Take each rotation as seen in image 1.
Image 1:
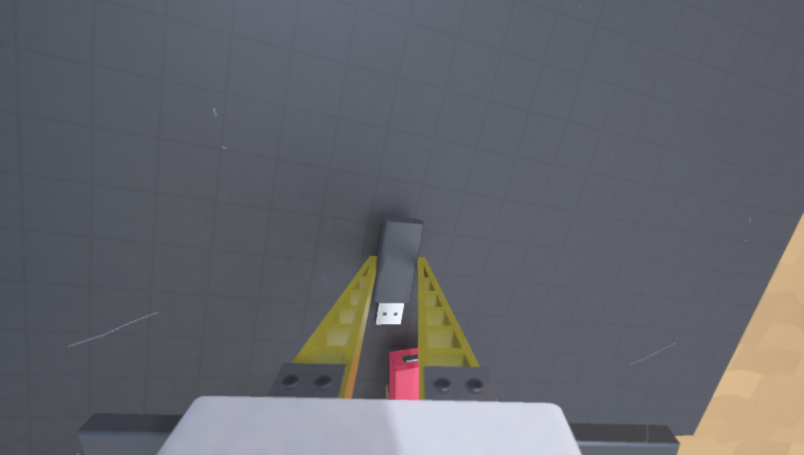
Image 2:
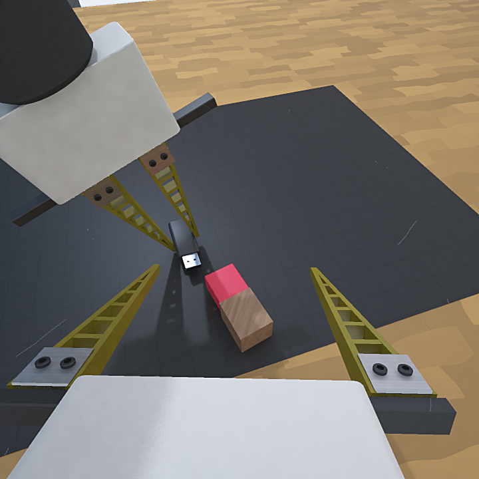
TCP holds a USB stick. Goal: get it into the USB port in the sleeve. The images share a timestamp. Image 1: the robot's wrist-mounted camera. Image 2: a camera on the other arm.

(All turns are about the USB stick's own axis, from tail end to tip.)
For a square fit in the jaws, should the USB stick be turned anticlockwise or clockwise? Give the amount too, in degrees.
clockwise, 17 degrees
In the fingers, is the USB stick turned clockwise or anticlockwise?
anticlockwise
